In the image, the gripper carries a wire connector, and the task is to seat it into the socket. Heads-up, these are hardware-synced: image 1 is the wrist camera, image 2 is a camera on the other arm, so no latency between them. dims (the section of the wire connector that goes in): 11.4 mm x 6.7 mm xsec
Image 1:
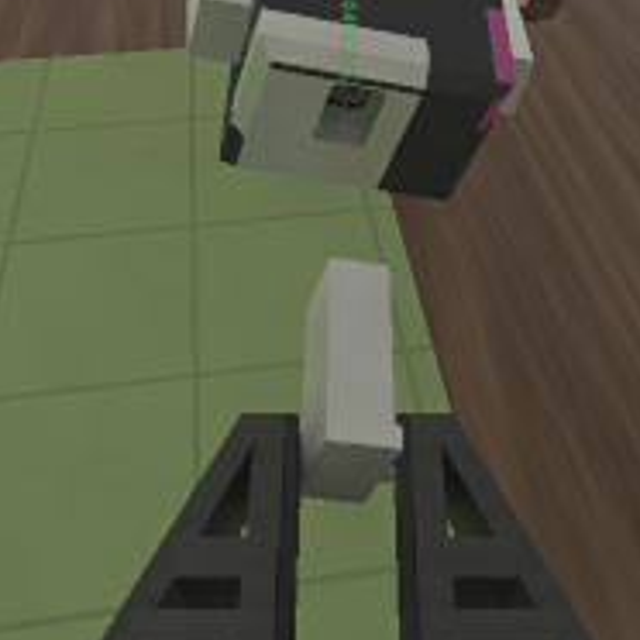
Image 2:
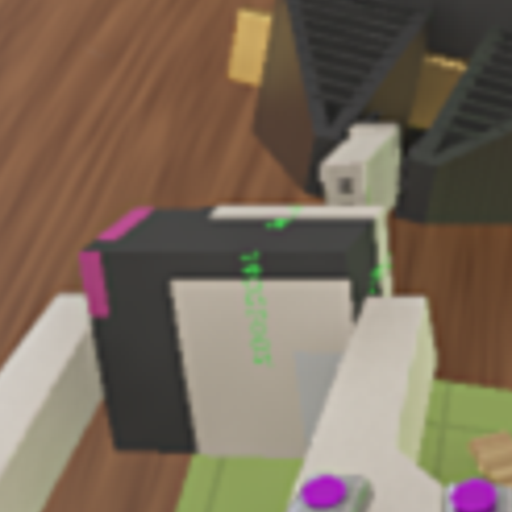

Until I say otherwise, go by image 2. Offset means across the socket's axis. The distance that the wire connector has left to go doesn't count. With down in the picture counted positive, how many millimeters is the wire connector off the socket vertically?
-2.5 mm
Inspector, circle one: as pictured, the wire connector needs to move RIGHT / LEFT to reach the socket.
Left
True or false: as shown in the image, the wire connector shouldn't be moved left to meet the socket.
False
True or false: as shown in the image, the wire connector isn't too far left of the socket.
True
